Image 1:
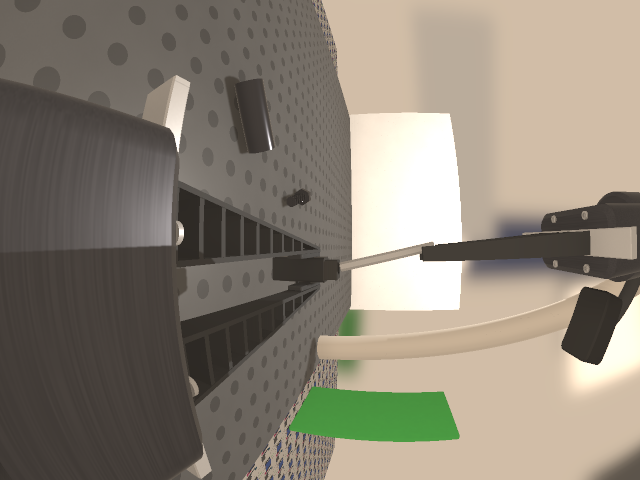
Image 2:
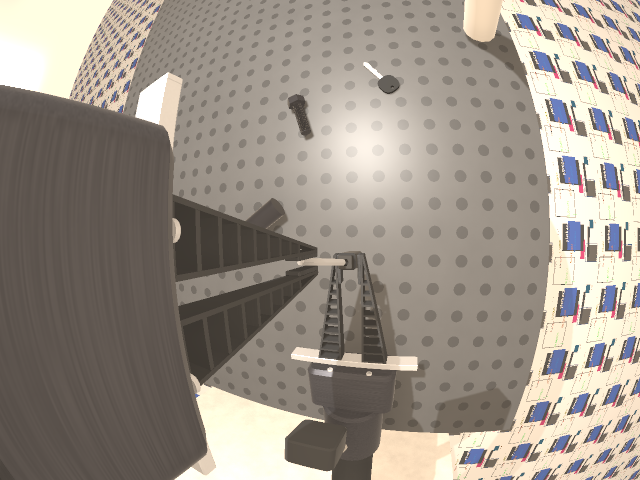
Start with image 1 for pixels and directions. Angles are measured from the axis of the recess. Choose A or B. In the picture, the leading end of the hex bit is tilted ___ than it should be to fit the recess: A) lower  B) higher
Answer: A

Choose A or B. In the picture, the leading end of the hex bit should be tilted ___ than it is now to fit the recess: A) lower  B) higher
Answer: B

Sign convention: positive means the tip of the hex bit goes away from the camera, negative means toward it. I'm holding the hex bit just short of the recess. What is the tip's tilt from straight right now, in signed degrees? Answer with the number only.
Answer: -4

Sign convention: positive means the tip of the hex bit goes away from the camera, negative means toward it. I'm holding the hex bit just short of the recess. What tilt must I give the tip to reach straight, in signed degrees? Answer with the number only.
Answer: 4

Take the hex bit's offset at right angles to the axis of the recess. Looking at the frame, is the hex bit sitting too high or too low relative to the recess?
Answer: Too high

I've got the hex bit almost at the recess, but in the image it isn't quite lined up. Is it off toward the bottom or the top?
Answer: top

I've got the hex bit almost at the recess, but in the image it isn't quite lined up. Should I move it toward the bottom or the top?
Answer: bottom
